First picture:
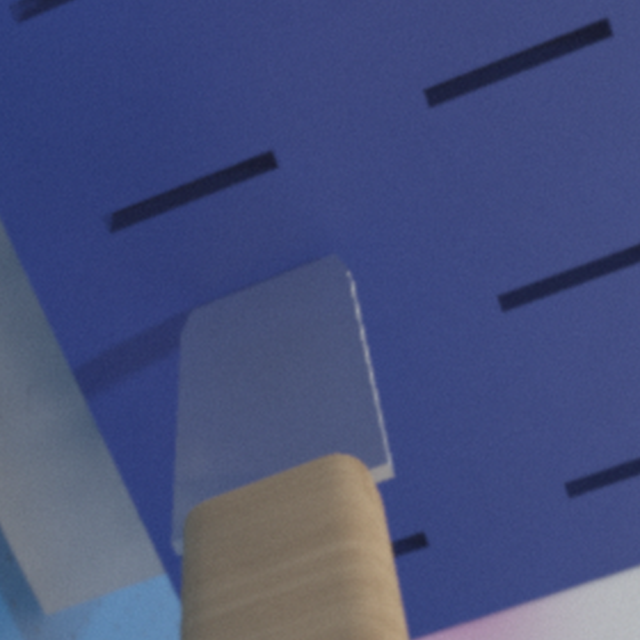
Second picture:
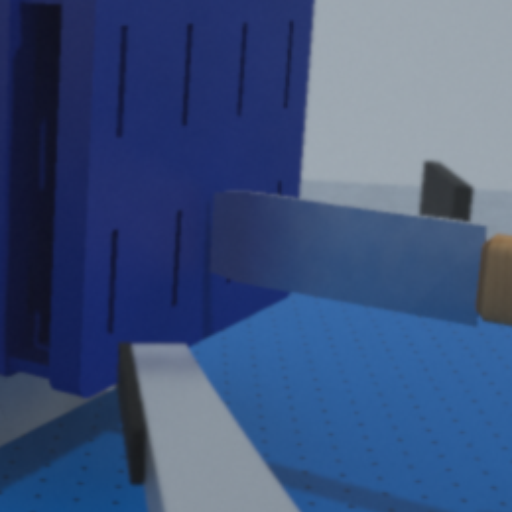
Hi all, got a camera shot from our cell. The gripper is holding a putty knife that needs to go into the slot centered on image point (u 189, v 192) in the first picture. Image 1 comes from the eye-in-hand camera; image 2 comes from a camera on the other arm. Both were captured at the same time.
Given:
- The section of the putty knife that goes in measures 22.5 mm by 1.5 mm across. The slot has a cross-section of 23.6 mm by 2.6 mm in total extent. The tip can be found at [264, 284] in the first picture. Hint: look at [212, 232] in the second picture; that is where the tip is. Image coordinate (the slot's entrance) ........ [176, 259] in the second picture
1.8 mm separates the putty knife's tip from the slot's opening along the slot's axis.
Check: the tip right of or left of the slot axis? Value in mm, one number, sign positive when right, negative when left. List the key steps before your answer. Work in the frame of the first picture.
Tip at [264, 284], slot at [189, 192]
Gap along the axis ≈ 1.8 mm
Pushed straight in, it lands at [263, 279]
Its miss has a component of 71.8 px right
Scale that way ≈ 7.74 px/mm
Offset = 71.8 / 7.74 = 9.3 mm
Answer: 9.3
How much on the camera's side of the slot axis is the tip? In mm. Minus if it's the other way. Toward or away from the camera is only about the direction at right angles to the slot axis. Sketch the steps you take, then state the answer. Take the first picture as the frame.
The first picture: tip at [264, 284], slot at [189, 192]
The second picture: tip at [212, 232], slot at [176, 259]
Let g be the gap along the axis, d the offset away from the first picture's camera, and s the offset to the right in the first picture
s ≈ 9.3 mm
In the first picture it looks 11.5 mm out along the axis: 0.29 g + 0.95 d - 0.07 s = 11.5
In the second picture it looks 7.5 mm out along the axis: 0.89 g + 0.45 d + 0.04 s = 7.5
Solving: g = 1.8 mm, d = 12.2 mm
Answer: -12.2
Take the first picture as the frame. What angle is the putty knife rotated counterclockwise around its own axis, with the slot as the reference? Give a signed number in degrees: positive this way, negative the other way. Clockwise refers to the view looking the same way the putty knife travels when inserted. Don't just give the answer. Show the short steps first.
Across its tip, its midline runs from [194, 312] to [335, 256]
Matched to the slot, that would run from [193, 311] to [335, 257]
So it's rolled about 1° counterclockwise
Answer: 1
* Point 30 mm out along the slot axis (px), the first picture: [186, 270]
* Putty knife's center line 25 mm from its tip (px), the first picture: [269, 357]
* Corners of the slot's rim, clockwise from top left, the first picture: [101, 216], [272, 149], [279, 167], [109, 234]
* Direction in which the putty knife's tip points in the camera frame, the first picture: [0.05, -0.42, 0.91]
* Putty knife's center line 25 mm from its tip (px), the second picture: [309, 247]
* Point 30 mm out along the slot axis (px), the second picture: [296, 280]
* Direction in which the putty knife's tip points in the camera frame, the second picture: [-0.83, -0.14, 0.55]
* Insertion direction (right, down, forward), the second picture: [-0.83, -0.14, 0.55]
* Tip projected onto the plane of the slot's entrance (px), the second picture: [205, 231]
